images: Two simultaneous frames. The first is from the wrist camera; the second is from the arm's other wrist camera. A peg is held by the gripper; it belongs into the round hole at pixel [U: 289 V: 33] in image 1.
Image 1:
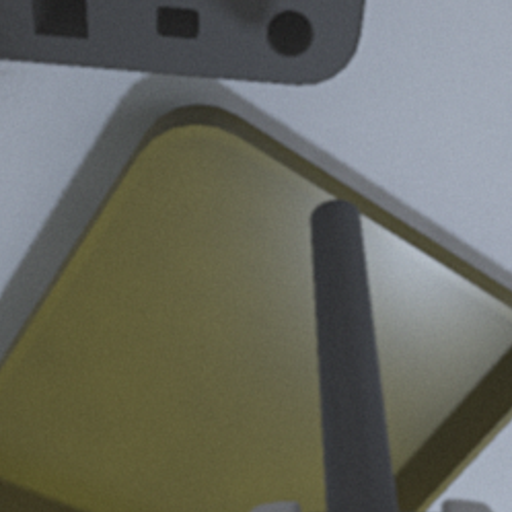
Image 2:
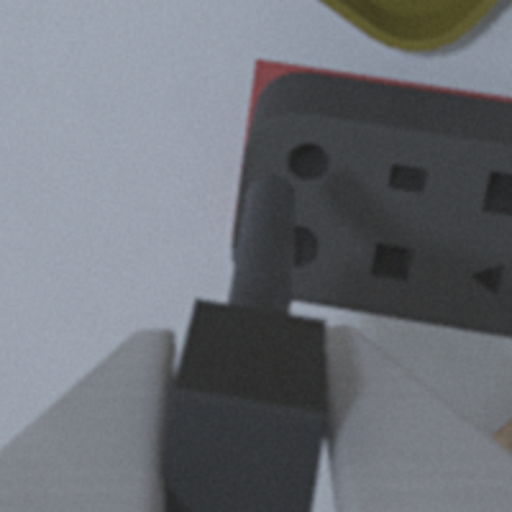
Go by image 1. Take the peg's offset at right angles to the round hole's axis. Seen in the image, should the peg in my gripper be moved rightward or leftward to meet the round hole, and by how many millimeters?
Leftward, 2.7 mm
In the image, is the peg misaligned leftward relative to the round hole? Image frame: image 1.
No
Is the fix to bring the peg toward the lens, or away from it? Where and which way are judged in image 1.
Toward the lens, 14.6 mm.
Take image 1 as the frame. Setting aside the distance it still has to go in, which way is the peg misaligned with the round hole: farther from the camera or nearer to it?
Farther
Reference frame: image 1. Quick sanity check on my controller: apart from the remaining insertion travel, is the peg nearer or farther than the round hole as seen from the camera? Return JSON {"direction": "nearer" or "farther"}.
{"direction": "farther"}
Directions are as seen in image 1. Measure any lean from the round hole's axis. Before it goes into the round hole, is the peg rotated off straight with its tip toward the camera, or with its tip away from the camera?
It's rotated with its tip toward the camera.
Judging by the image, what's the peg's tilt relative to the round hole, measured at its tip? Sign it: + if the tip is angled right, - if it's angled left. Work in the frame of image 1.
2.8°
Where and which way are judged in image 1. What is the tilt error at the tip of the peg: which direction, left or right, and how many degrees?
Right, 2.8°
